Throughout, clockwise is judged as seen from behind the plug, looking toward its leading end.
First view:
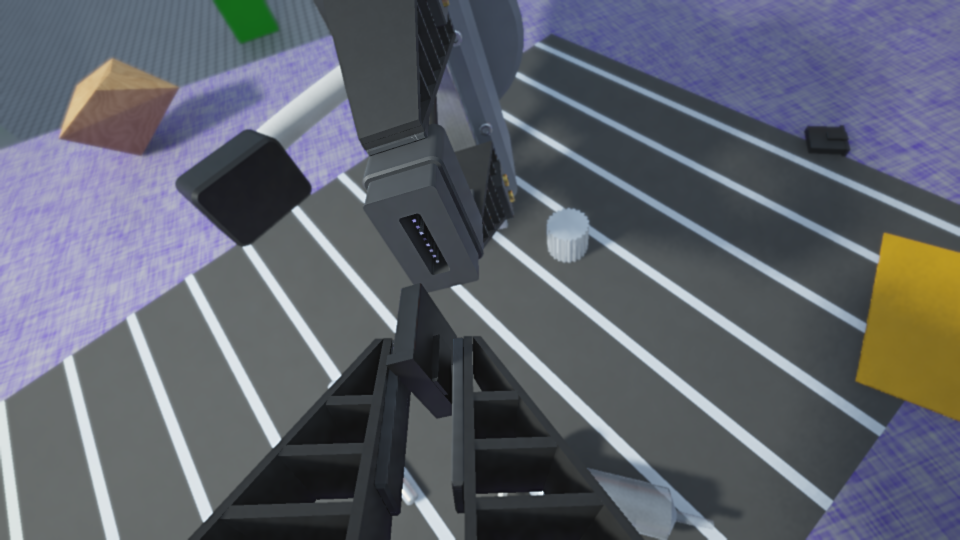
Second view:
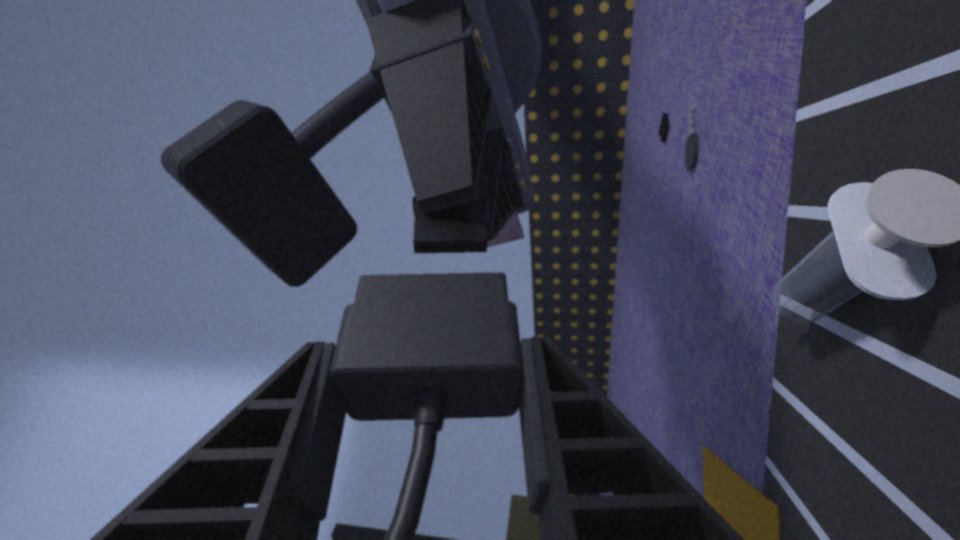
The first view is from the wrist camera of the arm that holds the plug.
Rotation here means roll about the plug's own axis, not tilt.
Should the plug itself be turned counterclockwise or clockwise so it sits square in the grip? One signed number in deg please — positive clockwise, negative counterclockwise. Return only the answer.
20

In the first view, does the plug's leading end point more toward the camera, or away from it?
Away

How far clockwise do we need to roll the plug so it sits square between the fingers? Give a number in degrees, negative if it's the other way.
20
